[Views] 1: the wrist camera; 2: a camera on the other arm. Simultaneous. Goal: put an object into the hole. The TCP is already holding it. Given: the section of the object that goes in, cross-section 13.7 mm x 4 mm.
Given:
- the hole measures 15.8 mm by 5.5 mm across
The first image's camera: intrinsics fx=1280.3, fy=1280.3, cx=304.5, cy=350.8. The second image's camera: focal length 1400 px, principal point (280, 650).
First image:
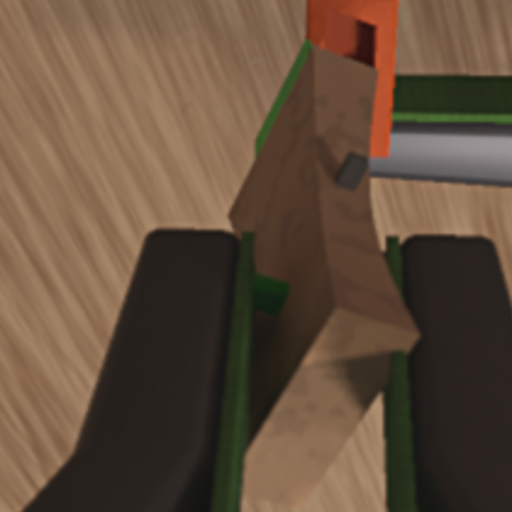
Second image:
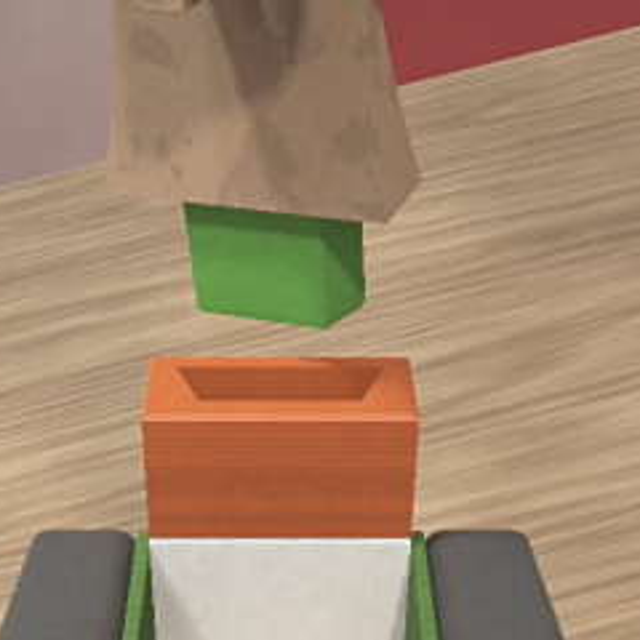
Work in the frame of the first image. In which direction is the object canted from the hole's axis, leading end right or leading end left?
left
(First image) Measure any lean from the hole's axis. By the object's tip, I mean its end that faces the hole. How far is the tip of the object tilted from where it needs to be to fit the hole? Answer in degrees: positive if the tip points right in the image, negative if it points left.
-4°
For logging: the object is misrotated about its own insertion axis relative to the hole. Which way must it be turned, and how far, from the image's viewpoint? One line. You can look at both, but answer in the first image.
counterclockwise 24 degrees
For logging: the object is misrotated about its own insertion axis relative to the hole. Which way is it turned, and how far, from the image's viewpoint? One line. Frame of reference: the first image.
clockwise 24 degrees
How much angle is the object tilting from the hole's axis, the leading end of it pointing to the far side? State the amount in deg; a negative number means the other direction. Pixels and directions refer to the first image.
-5
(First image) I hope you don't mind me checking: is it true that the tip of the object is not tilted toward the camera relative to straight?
No
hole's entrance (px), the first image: (349, 77)
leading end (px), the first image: (296, 95)
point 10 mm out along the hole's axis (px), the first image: (349, 120)
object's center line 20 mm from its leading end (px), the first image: (303, 206)
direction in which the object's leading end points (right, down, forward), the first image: [-0.04, -0.68, 0.73]
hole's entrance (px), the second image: (280, 384)
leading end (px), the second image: (272, 308)
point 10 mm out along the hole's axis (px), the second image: (280, 254)
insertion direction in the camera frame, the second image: [0.00, 0.78, 0.62]
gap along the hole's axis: 3 mm
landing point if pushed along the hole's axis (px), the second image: (272, 349)
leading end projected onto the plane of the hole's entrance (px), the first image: (297, 80)
